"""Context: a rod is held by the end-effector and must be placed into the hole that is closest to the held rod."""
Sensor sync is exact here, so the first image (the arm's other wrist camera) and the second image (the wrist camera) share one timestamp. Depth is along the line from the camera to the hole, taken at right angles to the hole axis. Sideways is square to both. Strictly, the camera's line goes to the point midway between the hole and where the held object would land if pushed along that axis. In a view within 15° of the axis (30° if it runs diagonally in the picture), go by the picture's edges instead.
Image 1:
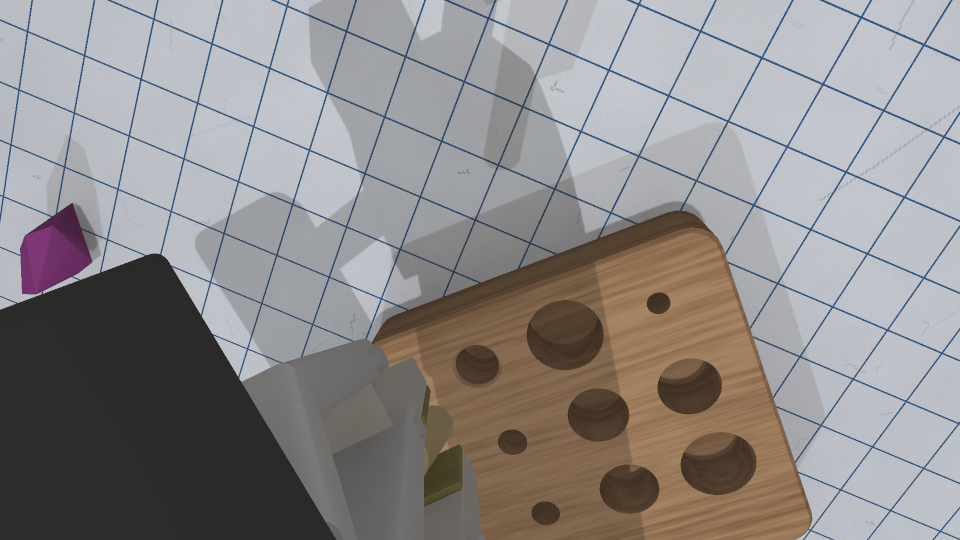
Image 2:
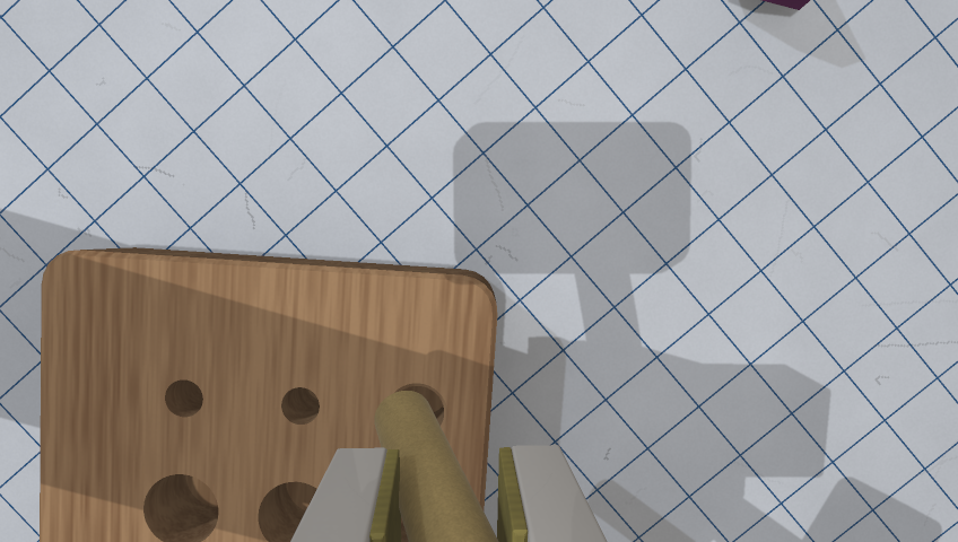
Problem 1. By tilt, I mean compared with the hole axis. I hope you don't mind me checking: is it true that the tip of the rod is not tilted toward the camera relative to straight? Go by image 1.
Yes
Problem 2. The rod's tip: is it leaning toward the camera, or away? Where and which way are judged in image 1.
away
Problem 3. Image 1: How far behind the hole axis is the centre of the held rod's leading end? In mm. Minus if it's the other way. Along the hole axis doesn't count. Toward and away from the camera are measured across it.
6
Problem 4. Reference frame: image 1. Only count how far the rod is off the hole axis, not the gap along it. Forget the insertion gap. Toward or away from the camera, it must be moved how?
Toward the camera
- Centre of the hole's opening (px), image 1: (477, 366)
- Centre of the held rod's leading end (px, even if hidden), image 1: (433, 424)
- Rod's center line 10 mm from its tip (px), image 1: (428, 430)
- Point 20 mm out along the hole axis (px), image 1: (470, 396)
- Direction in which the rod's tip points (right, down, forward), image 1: [0.09, 0.06, 0.99]
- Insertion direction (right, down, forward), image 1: [0.11, -0.32, 0.94]
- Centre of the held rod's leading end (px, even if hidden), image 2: (401, 413)
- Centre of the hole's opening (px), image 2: (416, 413)
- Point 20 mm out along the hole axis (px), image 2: (405, 444)
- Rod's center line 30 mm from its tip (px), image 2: (441, 513)
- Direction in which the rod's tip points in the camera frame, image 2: [-0.33, -0.25, 0.91]
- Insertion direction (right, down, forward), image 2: [0.00, -0.07, 1.00]
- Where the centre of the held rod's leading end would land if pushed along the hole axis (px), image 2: (418, 374)
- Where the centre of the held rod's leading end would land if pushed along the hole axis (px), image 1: (448, 376)
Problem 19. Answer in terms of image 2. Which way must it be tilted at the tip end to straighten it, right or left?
right
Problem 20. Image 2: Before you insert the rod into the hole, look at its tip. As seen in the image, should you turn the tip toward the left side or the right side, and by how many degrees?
The right side, 21.8 degrees
